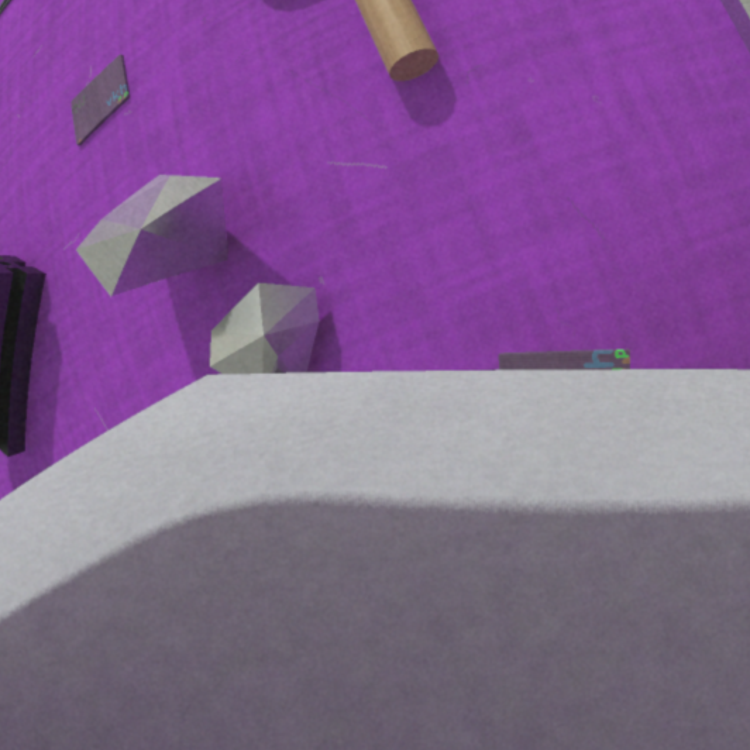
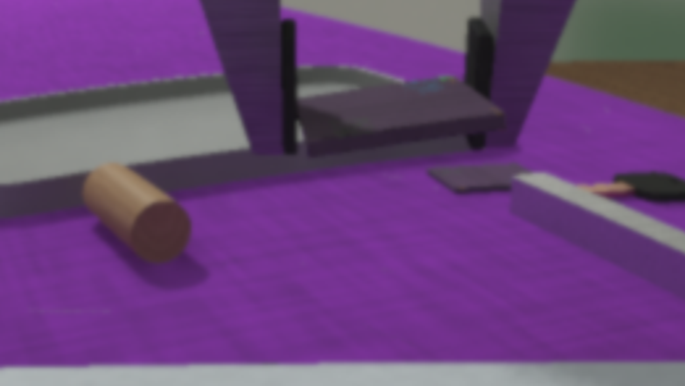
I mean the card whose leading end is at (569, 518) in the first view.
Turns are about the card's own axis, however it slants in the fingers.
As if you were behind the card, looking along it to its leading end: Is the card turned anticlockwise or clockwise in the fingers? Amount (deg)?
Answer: 7 degrees clockwise
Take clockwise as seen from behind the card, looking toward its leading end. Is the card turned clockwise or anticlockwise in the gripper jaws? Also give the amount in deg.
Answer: 7 degrees clockwise
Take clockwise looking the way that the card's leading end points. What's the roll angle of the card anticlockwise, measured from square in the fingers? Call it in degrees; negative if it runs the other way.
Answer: -7
